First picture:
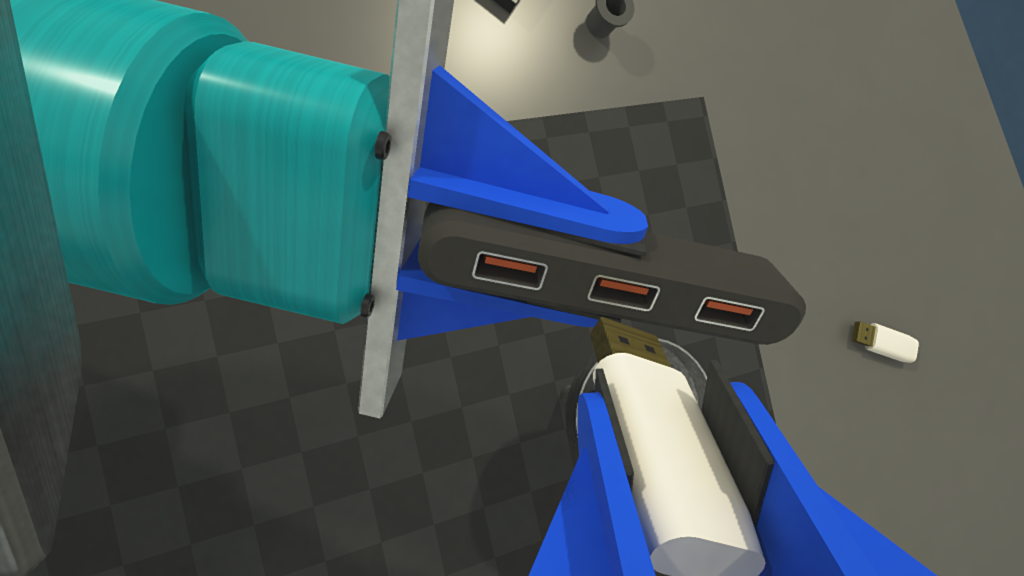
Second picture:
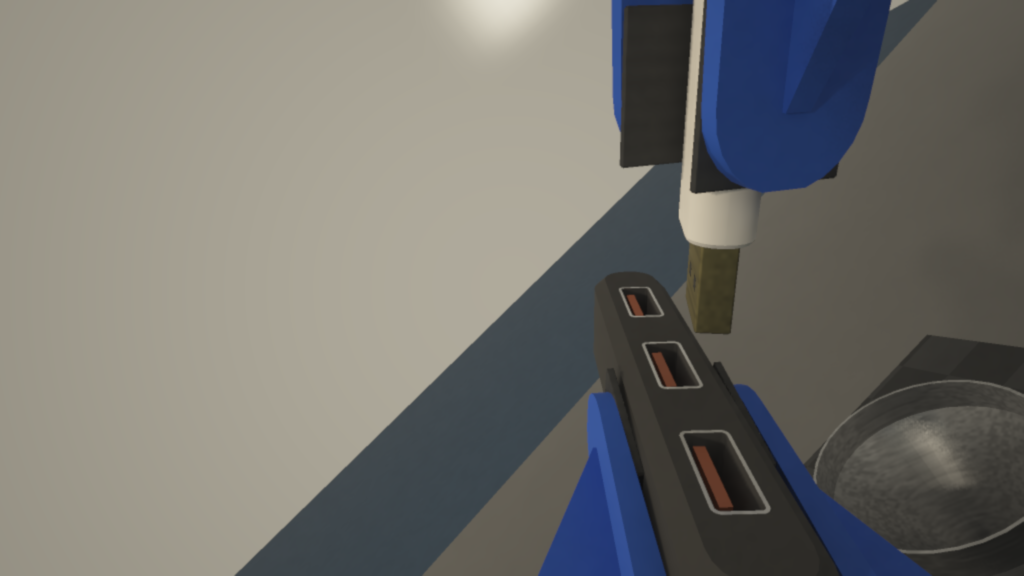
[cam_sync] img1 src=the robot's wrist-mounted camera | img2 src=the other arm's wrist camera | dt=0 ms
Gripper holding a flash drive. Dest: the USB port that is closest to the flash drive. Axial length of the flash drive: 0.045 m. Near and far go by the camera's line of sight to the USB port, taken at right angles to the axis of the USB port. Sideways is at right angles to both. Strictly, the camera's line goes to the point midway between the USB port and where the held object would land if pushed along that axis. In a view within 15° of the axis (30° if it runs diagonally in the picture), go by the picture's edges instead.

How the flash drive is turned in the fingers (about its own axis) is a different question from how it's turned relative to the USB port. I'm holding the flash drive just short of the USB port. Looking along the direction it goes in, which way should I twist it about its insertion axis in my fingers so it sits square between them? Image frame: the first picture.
Counterclockwise
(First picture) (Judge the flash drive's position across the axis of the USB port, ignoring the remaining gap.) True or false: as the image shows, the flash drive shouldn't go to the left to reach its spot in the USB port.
True
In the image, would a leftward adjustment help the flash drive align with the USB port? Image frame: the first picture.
No
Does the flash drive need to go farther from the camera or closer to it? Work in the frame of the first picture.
Closer to the camera, by 3.2 mm.
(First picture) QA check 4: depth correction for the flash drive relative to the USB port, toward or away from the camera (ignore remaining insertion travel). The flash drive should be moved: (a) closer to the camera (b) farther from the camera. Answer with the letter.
a
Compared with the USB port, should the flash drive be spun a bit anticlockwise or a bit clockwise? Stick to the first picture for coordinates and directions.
anticlockwise
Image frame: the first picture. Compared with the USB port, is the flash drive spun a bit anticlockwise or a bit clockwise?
clockwise
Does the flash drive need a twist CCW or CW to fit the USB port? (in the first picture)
It needs a 9.4° twist CCW.
